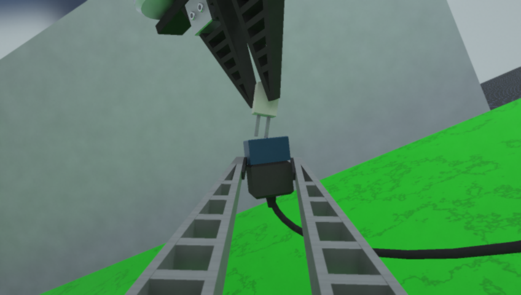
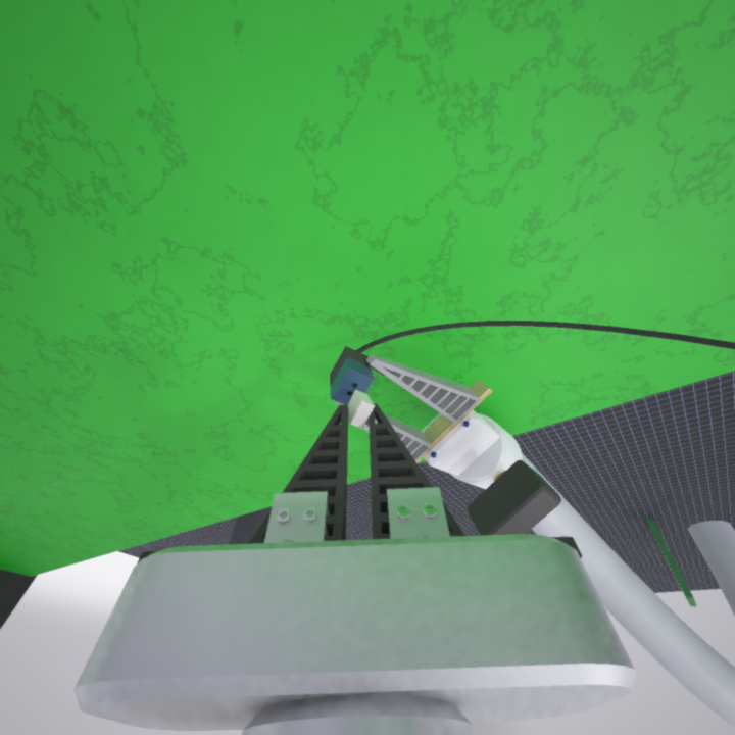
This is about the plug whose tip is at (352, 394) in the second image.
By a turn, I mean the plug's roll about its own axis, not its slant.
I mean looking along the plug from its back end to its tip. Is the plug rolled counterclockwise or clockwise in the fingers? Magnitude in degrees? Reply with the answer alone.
clockwise, 28 degrees
